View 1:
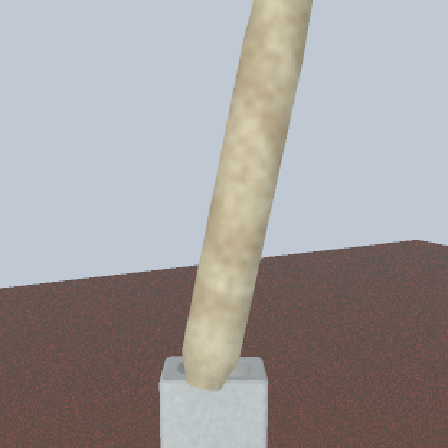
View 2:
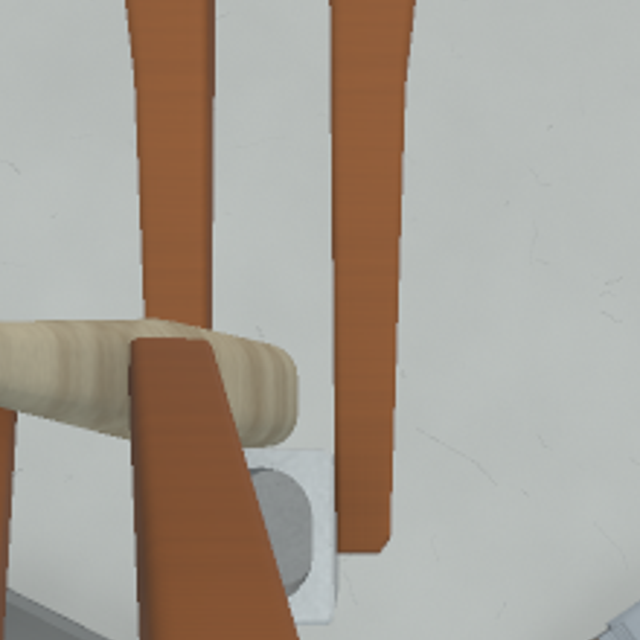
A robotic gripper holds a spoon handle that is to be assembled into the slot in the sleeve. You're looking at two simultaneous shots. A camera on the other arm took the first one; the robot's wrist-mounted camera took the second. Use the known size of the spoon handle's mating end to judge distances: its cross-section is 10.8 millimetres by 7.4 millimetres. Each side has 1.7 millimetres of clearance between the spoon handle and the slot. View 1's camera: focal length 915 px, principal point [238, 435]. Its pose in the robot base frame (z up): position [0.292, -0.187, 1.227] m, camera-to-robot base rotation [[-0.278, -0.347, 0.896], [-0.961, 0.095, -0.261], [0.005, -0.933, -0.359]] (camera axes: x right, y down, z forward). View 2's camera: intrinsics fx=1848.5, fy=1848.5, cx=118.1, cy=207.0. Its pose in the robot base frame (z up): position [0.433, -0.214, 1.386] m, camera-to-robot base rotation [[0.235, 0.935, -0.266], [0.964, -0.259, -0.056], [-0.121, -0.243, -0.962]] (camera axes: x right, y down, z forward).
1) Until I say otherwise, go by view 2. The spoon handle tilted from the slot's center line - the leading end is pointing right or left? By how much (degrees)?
Right, 12 deg
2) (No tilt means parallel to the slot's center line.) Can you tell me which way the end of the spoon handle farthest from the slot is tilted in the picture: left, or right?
Left
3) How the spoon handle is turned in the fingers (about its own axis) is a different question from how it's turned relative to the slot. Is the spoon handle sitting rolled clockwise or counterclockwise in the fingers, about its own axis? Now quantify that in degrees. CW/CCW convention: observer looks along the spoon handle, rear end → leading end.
0 deg
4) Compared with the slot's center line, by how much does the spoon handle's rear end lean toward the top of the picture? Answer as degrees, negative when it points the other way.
-1
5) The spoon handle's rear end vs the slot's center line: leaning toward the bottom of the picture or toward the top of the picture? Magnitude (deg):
Down, 1 deg
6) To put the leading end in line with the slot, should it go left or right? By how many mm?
Left, 1 mm
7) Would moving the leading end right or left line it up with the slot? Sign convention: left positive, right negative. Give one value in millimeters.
1
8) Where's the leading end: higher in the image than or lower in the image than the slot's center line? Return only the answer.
Higher
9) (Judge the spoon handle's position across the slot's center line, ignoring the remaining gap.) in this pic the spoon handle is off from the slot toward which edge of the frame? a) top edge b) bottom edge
a
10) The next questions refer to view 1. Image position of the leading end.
[203, 384]
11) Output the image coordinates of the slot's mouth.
[213, 367]
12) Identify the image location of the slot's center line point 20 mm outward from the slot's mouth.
[214, 226]
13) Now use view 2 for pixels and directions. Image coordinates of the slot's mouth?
[261, 535]
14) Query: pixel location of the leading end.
[272, 396]
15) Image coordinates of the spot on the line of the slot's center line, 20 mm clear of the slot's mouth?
[250, 541]
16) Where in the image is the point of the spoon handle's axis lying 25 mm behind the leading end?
[207, 388]
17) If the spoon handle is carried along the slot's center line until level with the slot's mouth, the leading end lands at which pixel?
[272, 396]
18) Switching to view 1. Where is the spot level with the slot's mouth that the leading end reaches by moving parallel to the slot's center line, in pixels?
[204, 389]
